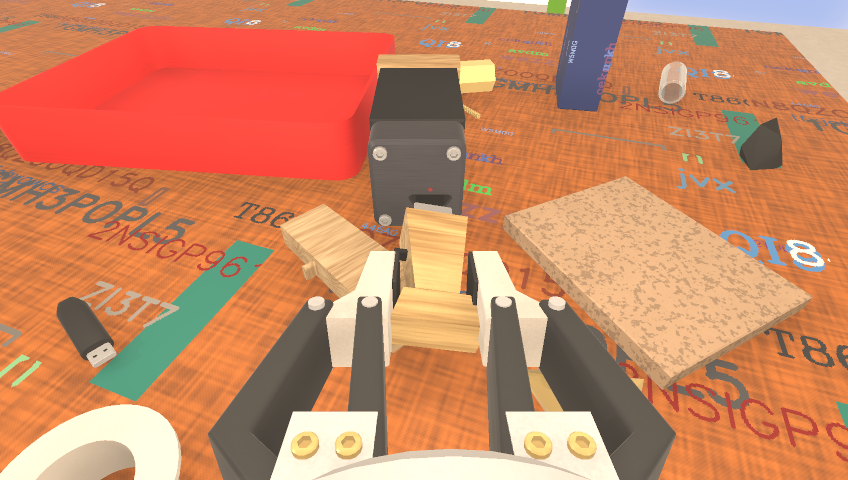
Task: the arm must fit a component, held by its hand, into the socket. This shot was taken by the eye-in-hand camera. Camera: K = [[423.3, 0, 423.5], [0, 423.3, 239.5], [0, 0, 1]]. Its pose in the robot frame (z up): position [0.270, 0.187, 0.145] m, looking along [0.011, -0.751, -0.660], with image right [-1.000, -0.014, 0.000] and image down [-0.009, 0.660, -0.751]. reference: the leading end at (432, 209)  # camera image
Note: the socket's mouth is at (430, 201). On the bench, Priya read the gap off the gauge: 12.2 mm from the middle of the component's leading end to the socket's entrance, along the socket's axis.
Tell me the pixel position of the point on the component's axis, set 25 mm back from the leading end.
(433, 247)

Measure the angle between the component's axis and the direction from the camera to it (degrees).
37

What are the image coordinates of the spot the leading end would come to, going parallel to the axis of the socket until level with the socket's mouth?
(431, 192)

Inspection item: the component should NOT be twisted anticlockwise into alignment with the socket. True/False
False

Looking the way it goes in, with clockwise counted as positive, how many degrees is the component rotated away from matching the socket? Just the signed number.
+11

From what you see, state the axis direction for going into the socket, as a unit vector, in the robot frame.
[0.01, -1.00, 0.00]

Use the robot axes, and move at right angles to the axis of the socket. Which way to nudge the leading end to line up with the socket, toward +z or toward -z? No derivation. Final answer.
-z

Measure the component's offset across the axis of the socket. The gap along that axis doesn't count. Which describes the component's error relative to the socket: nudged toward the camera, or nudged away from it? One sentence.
It's nudged toward the camera.

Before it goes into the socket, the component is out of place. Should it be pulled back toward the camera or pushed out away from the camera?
Pushed out

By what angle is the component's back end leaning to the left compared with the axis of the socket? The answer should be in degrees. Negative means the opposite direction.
0

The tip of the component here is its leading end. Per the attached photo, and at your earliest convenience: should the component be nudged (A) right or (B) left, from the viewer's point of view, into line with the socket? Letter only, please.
B

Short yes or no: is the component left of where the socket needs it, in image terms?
No

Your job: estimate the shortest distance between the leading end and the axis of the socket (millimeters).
4.9
